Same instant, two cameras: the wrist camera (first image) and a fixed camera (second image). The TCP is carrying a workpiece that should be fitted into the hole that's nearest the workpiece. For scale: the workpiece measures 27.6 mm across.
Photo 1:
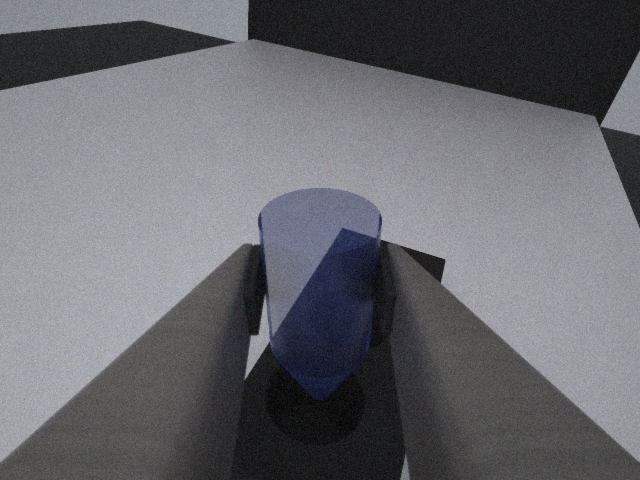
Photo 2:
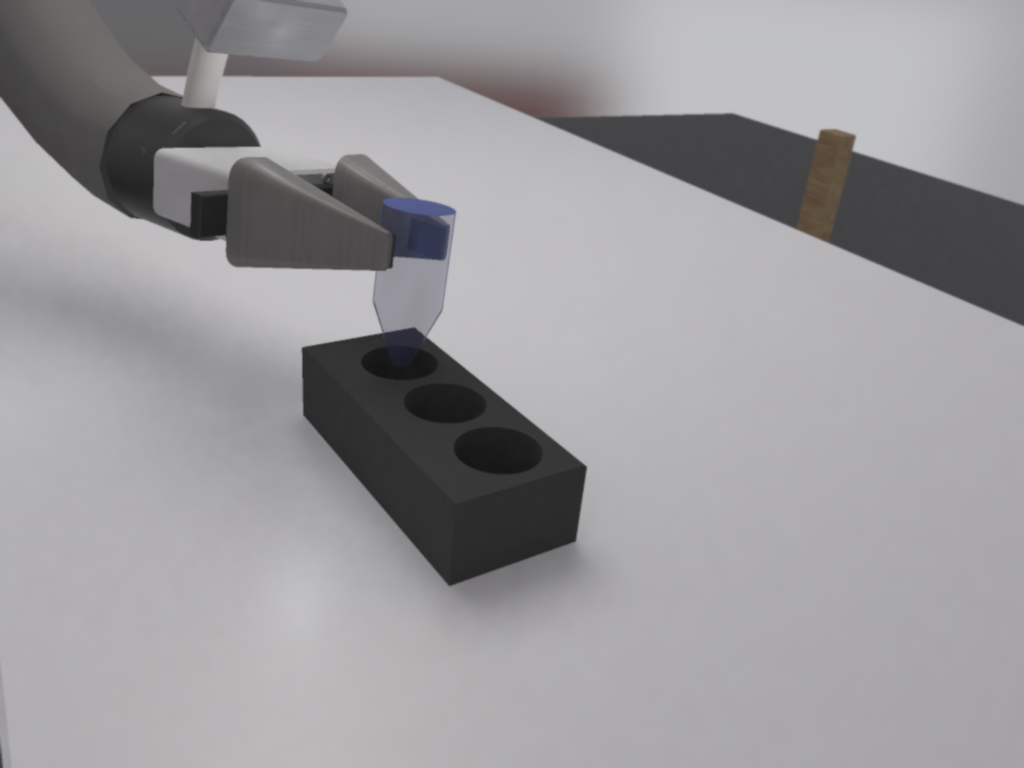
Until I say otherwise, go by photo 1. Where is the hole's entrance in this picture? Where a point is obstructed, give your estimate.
(315, 395)

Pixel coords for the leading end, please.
(320, 390)

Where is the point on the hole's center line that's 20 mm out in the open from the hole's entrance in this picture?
(323, 353)

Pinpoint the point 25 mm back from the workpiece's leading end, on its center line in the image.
(320, 335)

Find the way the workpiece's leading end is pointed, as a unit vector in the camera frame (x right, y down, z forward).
[0.00, 0.82, 0.58]

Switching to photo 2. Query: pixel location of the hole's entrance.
(399, 362)

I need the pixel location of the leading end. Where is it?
(400, 363)

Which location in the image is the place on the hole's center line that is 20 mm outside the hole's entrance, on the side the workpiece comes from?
(401, 316)

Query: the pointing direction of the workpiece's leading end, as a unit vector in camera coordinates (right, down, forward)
[-0.16, 0.92, 0.37]

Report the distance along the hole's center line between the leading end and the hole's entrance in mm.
1 mm

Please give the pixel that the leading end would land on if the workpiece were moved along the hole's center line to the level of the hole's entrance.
(400, 364)

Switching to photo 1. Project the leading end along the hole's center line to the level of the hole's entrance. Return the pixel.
(319, 391)

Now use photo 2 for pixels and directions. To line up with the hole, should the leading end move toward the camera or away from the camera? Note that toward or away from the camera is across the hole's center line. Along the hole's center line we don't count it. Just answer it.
away

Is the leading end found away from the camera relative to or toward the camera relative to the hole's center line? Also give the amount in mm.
toward, 2 mm

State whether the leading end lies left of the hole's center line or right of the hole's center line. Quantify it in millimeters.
0 mm

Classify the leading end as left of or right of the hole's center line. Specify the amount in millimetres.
0 mm

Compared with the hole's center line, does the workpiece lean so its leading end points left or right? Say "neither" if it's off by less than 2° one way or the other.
left

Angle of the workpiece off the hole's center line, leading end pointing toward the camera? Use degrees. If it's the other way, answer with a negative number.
+5
